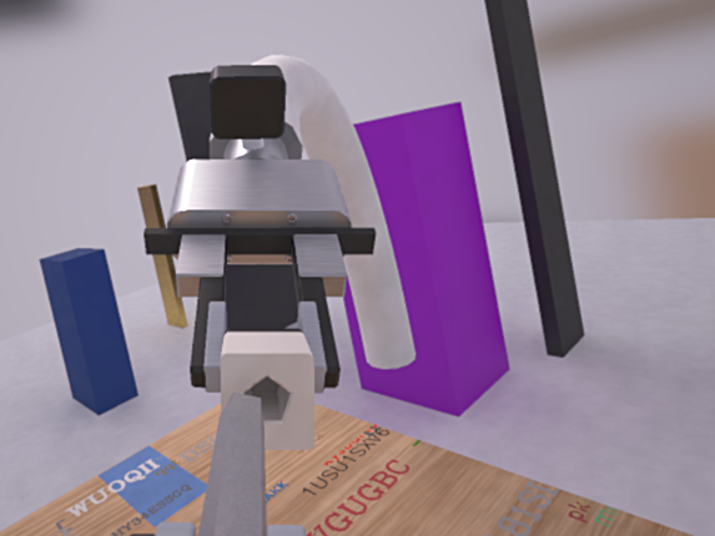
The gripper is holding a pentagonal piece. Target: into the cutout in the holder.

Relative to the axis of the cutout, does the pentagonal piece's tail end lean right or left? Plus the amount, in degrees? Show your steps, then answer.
Tip at x=243, y=412
50 mm back along its center line: x=236, y=505
If it were straight, that would be at x=242, y=507
The difference has a component of 5.6 px left
At about 4.5 px/mm, that's 5.6 / 4.5 = 1.2 mm
Its tail end leans asin(1.2 / 50) = 1° that way, so its tip points right
Final answer: 1° left
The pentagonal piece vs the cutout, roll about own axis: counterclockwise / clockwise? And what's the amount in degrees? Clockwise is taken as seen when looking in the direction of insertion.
25° counterclockwise
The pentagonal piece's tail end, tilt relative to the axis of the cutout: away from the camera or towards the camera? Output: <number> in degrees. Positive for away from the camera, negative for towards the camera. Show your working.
Tip at x=243, y=412
50 mm back along its center line: x=236, y=505
If it were straight, that would be at x=242, y=507
The difference has a component of 3.0 px towards the camera
At about 4.54 px/mm, that's 3.0 / 4.54 = 0.7 mm
Its tail end leans asin(0.7 / 50) = 1° that way, so its tip points away from the camera
Final answer: -1
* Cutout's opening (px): x=267, y=401
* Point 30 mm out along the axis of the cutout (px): x=271, y=444
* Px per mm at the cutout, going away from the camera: 3.0
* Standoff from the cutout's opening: 9.1 mm
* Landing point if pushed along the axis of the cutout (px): x=243, y=401
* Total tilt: 2°
